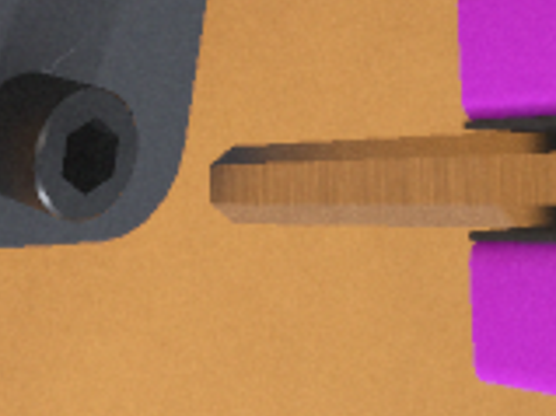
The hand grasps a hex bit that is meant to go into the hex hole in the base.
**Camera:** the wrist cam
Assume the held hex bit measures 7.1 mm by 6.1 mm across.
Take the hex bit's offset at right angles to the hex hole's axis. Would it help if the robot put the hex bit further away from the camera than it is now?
No
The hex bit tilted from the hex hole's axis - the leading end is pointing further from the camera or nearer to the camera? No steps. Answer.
further
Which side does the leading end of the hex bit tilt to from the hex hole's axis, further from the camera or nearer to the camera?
further
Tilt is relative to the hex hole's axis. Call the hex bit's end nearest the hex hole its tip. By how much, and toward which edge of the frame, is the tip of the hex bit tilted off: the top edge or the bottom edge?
13° toward the bottom edge
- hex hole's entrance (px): (90, 156)
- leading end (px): (230, 184)
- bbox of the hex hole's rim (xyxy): [61, 118, 118, 193]
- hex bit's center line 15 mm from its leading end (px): (367, 182)
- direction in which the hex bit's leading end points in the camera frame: [-0.63, 0.07, 0.77]
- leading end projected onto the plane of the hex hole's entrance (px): (161, 164)
